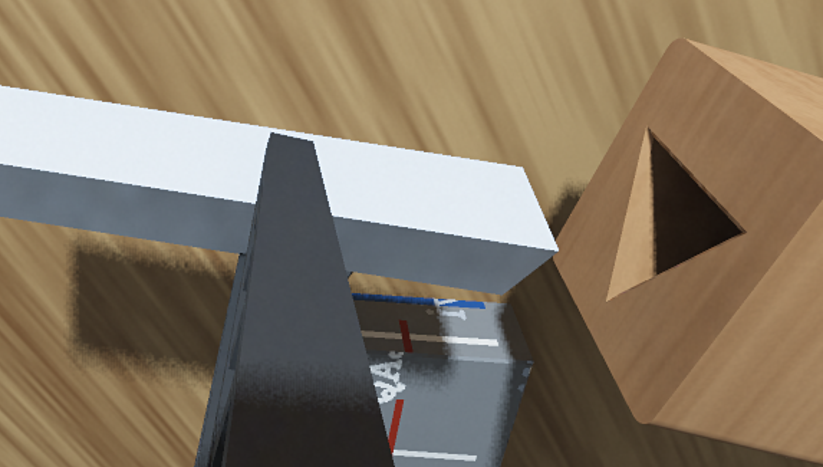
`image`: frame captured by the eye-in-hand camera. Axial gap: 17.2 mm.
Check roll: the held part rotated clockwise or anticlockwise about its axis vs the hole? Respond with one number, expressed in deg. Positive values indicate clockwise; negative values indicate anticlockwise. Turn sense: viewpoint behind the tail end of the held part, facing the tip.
2.7
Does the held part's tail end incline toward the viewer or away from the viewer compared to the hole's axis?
away
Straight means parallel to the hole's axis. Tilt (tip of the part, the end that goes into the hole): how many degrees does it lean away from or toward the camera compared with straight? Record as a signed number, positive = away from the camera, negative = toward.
-5.1°
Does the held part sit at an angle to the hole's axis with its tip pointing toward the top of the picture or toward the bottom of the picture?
up
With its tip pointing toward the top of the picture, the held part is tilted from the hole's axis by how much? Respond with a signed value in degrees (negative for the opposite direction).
5.6
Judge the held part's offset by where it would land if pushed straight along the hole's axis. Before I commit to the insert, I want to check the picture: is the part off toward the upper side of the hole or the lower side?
It's off toward the lower side in the picture.
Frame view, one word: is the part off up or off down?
down
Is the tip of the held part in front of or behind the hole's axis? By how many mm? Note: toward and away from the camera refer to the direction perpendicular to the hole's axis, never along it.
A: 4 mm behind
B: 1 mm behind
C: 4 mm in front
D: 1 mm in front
A
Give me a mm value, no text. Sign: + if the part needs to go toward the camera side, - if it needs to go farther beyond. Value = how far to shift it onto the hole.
4
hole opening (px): [660, 218]
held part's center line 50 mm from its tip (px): [201, 186]
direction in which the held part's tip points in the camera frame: [0.99, 0.15, 0.00]
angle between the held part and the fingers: 90.0°
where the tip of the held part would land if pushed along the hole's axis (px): [629, 263]
